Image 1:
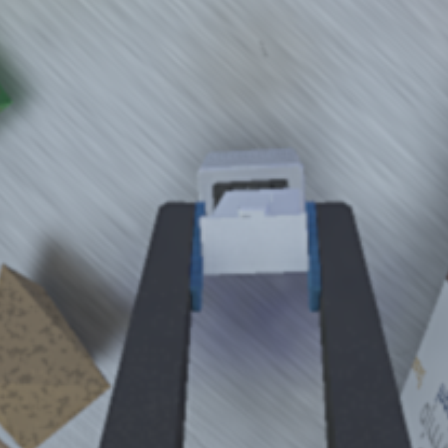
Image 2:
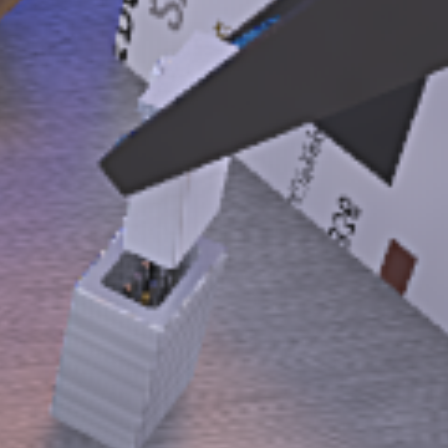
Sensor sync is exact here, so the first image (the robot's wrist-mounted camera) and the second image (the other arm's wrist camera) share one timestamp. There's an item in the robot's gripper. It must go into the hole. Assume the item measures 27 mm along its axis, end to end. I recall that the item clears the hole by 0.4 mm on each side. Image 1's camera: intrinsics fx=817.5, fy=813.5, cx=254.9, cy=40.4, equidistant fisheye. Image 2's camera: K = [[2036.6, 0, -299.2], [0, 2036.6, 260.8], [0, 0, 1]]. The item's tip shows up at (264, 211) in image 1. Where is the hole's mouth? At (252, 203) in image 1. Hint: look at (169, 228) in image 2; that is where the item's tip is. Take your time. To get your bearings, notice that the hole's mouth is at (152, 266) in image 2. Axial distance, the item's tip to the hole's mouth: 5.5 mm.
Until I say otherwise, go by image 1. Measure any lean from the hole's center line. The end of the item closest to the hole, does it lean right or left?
It leans right.

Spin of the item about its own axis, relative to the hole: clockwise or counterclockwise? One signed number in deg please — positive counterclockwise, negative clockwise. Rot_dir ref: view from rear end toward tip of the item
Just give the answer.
0

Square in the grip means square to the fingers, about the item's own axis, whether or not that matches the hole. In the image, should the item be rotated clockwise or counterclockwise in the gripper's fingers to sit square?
clockwise

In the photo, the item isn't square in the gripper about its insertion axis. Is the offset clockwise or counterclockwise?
Counterclockwise

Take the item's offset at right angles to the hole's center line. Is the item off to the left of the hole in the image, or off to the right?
It's off to the right.

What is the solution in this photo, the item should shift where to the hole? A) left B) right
A
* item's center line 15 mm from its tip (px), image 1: (259, 228)
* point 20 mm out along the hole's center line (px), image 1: (251, 226)
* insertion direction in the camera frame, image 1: [0.00, 0.02, 1.00]
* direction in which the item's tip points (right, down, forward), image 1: [0.06, 0.03, 1.00]
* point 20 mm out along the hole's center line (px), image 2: (178, 153)
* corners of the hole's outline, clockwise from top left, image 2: (148, 222), (204, 249), (155, 311), (98, 283)
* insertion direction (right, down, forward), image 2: [0.00, 0.69, 0.72]
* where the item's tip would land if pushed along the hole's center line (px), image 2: (162, 258)
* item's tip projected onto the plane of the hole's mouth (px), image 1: (263, 205)

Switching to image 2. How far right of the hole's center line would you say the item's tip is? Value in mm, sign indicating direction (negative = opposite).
1.1

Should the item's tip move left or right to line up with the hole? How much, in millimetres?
1.1 mm left
